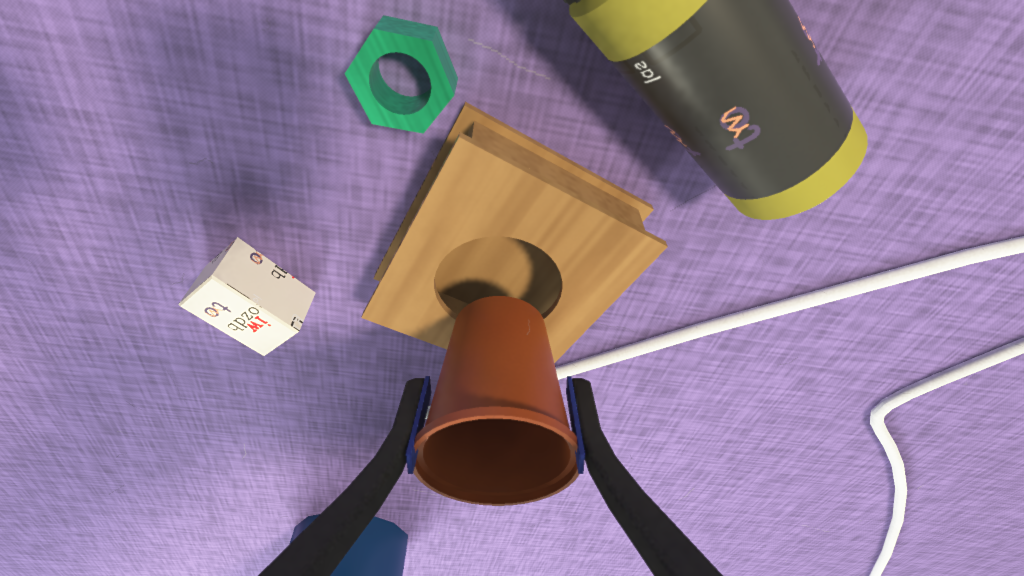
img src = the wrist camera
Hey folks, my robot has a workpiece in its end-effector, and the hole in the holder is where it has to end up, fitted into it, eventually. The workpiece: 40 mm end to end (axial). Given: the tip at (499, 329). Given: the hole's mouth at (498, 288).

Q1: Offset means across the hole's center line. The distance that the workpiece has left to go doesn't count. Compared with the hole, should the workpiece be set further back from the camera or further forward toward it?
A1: Further forward
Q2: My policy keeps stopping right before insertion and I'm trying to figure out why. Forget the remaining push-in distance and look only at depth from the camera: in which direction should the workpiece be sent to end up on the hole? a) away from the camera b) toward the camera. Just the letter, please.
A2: b
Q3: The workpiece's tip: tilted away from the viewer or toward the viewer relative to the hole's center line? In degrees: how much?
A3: 0.0°
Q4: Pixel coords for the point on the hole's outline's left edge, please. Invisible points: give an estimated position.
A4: (434, 286)
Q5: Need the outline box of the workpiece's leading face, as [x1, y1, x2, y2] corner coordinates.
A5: [454, 296, 545, 358]
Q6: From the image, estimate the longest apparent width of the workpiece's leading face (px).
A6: 90 px
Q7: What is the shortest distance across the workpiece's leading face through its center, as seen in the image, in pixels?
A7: 63 px
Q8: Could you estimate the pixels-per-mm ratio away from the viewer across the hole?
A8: 2.9
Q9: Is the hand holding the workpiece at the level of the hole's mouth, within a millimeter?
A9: Yes
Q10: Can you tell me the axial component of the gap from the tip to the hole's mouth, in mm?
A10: 1 mm
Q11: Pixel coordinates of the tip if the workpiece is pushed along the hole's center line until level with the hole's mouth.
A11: (499, 327)
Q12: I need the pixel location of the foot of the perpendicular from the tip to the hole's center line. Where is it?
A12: (498, 290)
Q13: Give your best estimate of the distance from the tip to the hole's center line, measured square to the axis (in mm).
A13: 14 mm
